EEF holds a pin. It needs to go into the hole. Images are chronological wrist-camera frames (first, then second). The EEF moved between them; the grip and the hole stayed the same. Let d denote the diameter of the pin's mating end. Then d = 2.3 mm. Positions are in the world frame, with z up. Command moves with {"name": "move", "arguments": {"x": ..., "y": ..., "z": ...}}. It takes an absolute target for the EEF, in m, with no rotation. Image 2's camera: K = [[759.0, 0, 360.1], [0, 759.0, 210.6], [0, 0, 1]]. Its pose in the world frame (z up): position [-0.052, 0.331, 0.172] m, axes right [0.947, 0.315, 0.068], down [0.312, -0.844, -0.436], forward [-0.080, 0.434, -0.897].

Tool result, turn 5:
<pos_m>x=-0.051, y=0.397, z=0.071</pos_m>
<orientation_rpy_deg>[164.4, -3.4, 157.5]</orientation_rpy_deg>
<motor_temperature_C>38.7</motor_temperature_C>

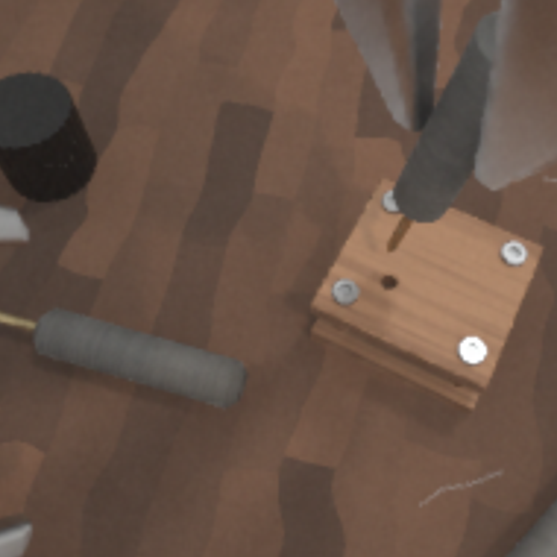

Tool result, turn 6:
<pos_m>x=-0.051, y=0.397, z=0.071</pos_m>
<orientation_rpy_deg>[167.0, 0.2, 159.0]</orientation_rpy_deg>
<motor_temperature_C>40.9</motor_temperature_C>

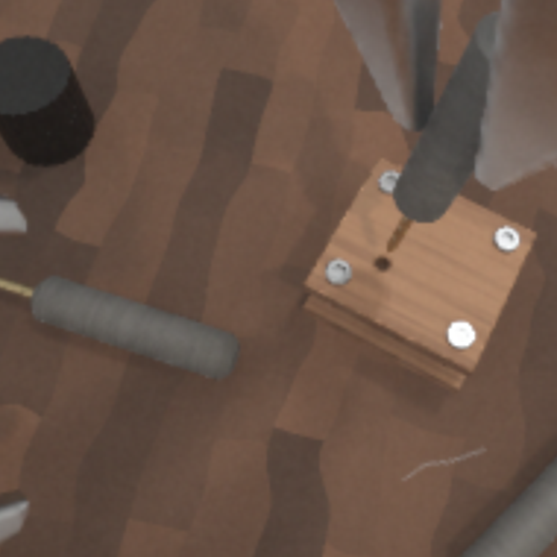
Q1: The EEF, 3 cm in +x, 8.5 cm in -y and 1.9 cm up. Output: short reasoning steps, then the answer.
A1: Now at x=-0.051, y=0.397, z=0.071
Move by x=0.030, y=-0.085, z=0.019
x: -0.051 + 0.030 = -0.021
y: 0.397 - 0.085 = 0.312
z: 0.071 + 0.019 = 0.090
Final answer: {"name": "move", "arguments": {"x": -0.021, "y": 0.312, "z": 0.090}}
